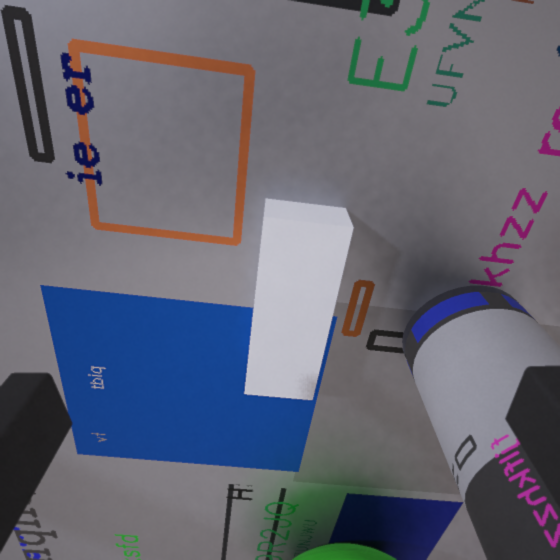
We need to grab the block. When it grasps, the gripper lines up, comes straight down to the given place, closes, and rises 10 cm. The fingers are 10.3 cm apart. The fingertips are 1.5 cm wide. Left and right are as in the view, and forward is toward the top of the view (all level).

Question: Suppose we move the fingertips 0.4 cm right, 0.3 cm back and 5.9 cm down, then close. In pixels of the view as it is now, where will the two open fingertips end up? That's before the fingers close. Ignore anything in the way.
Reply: [155, 280] and [438, 275]

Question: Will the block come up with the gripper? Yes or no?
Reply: Yes
